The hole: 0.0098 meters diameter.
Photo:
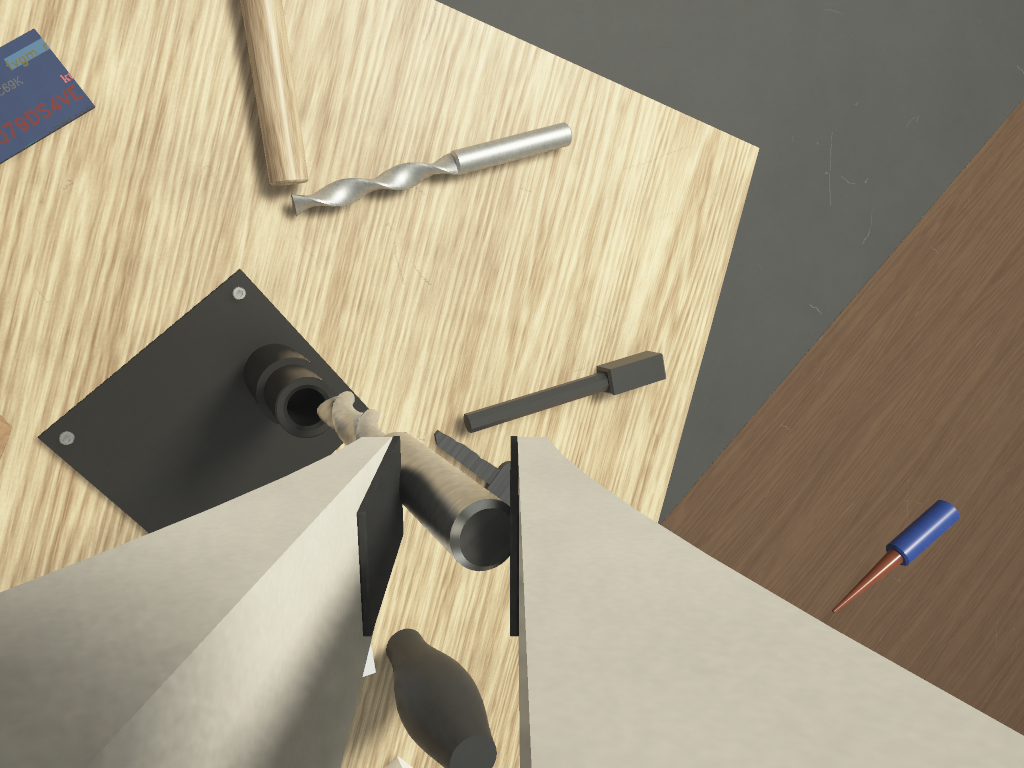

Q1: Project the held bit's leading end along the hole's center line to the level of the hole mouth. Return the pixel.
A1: [327, 398]

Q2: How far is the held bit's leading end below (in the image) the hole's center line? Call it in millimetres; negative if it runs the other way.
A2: -2.1

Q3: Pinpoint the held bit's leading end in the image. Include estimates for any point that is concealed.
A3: [335, 405]

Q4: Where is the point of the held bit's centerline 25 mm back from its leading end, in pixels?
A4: [358, 425]

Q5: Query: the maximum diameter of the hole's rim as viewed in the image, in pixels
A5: 40

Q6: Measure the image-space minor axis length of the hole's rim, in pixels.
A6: 38

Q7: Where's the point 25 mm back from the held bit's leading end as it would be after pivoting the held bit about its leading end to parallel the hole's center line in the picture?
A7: [358, 425]

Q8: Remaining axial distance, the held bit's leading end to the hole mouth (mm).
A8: Unclear from nearly end-on: probably 5 to 26 mm. A side view would settle it.

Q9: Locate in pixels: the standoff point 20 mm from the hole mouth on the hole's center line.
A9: [321, 422]

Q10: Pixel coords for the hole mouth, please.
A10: [307, 407]
